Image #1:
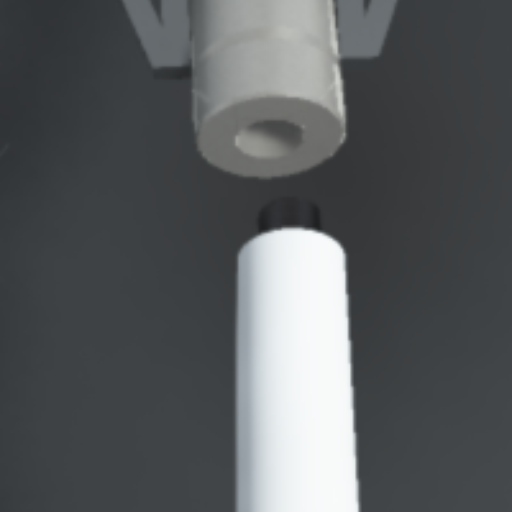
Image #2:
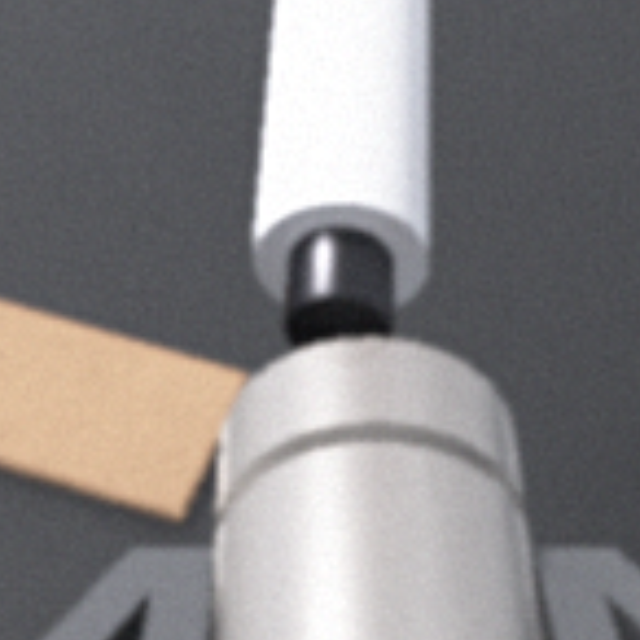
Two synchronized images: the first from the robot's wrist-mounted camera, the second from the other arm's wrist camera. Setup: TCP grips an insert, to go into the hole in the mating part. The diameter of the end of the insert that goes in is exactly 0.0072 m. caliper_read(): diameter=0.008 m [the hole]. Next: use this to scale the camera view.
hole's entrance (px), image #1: (270, 139)
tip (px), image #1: (289, 215)
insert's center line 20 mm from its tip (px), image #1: (293, 371)
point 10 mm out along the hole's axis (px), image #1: (275, 215)
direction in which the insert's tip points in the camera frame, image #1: [0.00, -0.89, 0.45]
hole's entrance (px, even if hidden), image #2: (366, 443)
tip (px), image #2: (337, 331)
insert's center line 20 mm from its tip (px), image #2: (346, 125)
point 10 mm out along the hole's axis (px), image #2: (361, 334)
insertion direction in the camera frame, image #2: [0.00, 0.59, -0.81]
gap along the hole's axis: 10.1 mm
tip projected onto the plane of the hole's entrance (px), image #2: (341, 442)
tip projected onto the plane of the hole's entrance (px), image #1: (283, 138)
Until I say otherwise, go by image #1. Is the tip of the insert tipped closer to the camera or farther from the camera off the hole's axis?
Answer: farther
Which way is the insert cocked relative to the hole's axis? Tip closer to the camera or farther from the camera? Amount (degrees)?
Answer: 8 degrees farther
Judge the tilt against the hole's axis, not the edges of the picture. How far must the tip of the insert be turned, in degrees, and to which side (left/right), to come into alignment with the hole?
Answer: 2 degrees, left
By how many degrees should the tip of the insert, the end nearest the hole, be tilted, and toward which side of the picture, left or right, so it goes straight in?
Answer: 2° to the left
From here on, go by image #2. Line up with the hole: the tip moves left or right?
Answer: right
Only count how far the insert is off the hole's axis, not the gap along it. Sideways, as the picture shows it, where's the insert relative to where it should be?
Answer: Too far left
